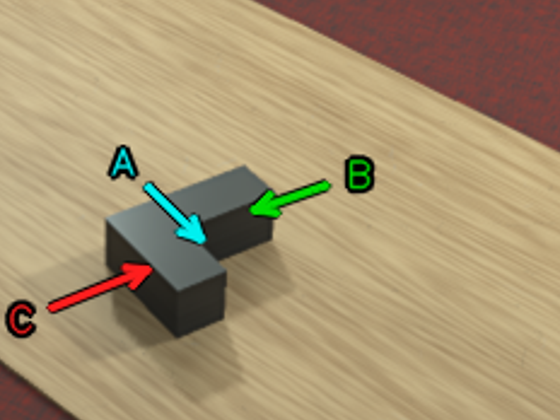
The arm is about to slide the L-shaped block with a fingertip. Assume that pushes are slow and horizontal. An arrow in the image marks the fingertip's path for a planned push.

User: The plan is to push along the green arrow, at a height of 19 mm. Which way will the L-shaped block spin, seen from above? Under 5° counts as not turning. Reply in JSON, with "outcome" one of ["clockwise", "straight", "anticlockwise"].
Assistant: {"outcome": "straight"}

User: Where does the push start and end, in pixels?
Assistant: From [325, 185] to [255, 210]
